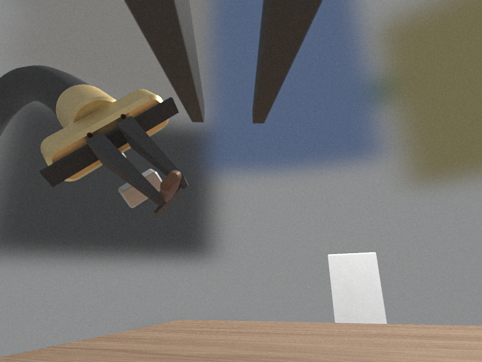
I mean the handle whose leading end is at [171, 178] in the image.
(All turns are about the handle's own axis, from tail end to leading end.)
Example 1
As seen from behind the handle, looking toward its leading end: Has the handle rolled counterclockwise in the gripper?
No

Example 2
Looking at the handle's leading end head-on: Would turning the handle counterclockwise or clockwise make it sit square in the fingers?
Clockwise

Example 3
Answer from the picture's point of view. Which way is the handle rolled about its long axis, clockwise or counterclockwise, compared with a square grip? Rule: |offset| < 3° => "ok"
Counterclockwise
